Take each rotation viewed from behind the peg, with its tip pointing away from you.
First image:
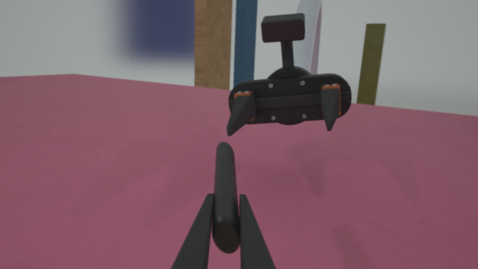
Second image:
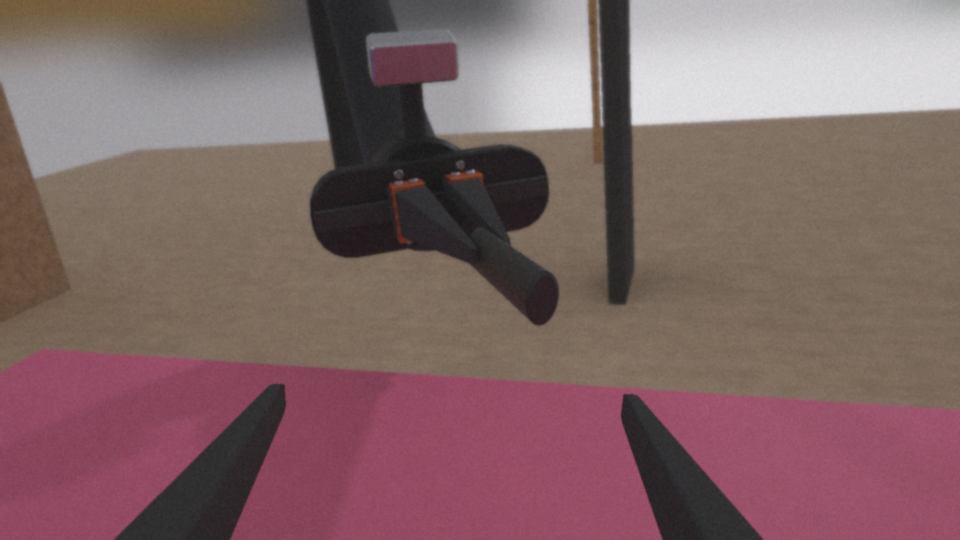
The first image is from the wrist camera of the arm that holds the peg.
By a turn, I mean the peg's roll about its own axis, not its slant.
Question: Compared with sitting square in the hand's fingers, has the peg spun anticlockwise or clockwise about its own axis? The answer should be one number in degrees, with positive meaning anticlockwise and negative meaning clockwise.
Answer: 14

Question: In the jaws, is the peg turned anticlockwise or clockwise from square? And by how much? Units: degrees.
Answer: 14 deg anticlockwise
